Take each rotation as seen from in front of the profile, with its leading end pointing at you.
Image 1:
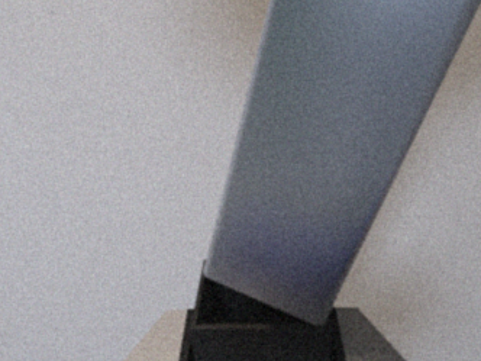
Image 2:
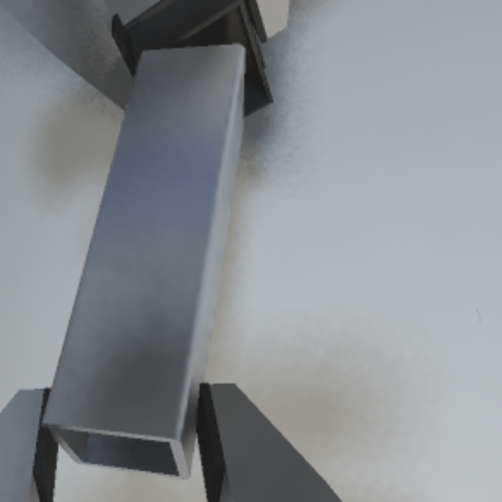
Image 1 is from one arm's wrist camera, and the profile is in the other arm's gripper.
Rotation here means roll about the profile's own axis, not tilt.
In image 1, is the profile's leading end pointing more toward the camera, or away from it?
away
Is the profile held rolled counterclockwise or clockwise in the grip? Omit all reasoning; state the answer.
clockwise
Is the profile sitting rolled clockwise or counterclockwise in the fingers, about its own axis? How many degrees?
10° clockwise
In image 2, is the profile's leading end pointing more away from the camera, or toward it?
away
